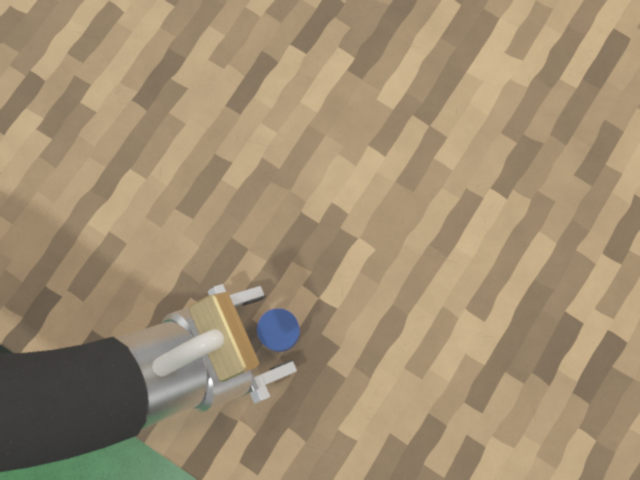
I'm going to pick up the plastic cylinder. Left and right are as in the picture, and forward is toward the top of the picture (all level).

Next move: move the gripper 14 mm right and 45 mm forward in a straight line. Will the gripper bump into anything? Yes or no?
Yes
